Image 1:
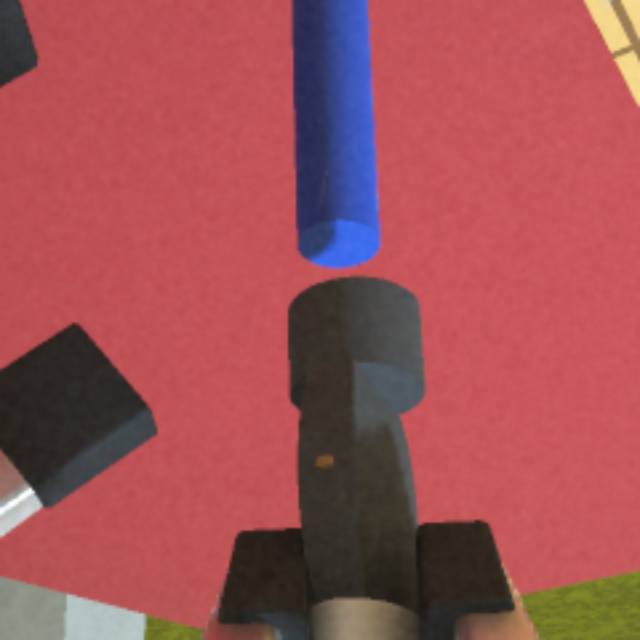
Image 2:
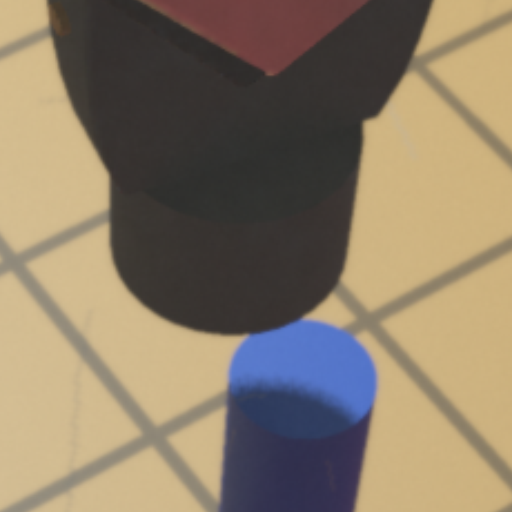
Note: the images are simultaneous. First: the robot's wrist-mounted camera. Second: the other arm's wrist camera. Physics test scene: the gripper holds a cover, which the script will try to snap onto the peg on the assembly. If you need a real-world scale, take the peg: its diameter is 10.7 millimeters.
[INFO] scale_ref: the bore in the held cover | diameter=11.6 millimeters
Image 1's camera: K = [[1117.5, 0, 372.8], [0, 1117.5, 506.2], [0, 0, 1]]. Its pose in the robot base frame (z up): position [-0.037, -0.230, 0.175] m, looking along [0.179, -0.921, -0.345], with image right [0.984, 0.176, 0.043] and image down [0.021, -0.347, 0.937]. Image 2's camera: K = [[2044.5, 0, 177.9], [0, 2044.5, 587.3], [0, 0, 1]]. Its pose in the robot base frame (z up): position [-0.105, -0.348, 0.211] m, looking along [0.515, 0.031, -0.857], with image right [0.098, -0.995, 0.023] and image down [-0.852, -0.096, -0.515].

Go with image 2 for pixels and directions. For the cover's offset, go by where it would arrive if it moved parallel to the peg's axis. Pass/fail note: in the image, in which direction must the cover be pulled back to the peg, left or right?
Right
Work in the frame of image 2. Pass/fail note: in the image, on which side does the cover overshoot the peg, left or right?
Left
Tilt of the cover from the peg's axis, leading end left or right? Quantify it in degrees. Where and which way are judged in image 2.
0°
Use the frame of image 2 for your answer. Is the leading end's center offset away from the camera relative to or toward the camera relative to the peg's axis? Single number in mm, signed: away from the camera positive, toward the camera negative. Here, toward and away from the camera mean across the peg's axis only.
0.5
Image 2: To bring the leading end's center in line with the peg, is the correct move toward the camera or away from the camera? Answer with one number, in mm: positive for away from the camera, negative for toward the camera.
-0.5
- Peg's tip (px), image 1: [338, 244]
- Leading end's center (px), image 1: [354, 310]
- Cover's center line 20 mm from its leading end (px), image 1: [360, 465]
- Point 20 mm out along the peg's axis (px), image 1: [344, 385]
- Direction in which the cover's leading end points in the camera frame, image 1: [-0.04, -0.94, 0.35]
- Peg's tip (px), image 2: [303, 377]
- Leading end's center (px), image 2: [228, 244]
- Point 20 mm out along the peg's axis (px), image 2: [326, 186]
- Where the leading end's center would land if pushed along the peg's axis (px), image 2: [220, 364]
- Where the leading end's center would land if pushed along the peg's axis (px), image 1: [350, 218]
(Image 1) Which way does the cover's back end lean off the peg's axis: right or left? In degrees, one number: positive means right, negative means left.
0
